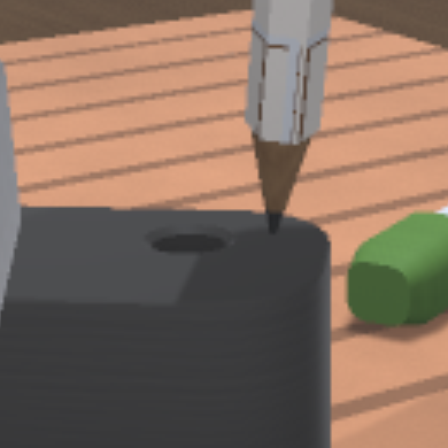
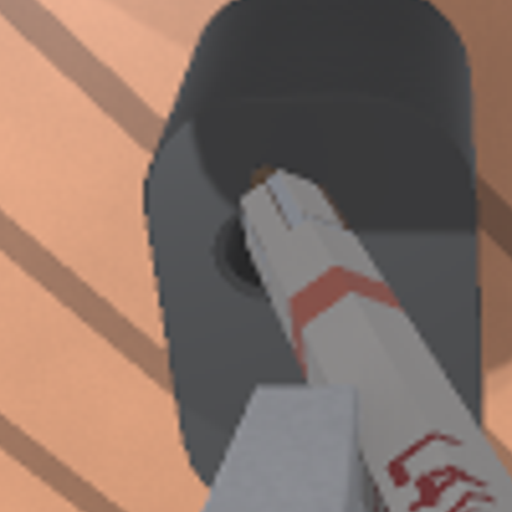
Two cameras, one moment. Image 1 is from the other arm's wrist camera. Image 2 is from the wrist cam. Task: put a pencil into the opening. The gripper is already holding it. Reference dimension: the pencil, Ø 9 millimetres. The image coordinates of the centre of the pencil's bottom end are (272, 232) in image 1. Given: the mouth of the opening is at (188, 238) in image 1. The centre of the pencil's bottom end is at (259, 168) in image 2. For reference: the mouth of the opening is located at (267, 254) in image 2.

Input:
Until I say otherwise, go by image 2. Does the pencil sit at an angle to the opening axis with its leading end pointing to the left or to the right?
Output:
Left
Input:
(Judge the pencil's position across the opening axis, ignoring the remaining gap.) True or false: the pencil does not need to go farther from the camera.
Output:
False
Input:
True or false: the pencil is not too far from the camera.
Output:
True
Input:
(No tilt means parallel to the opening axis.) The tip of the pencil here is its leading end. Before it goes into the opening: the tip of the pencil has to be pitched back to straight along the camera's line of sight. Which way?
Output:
Toward the lens
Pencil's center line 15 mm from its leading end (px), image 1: (282, 127)
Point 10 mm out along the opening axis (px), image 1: (187, 160)
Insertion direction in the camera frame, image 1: [0.00, 0.97, 0.24]
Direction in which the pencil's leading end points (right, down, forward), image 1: [-0.09, 0.86, 0.49]
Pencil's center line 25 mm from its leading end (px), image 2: (304, 252)
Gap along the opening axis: 1 mm
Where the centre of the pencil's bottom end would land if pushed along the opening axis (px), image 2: (260, 163)
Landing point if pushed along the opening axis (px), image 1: (273, 241)
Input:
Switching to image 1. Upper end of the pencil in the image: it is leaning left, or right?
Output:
right
